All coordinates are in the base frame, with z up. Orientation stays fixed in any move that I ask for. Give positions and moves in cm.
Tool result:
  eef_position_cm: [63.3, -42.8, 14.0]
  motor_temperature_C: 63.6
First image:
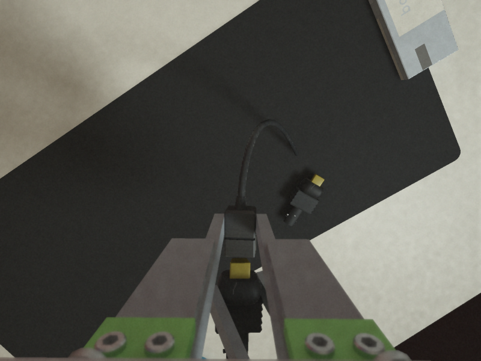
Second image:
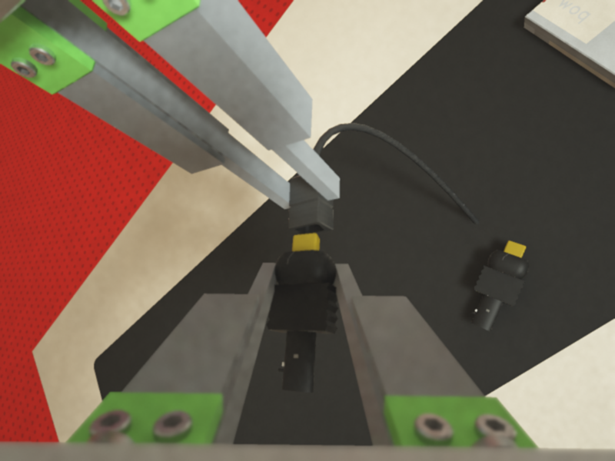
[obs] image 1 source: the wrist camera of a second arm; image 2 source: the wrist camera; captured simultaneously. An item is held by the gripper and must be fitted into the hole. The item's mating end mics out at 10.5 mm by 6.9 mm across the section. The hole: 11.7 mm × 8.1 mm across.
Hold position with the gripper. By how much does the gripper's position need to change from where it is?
[0.0, 0.0, 0.0]
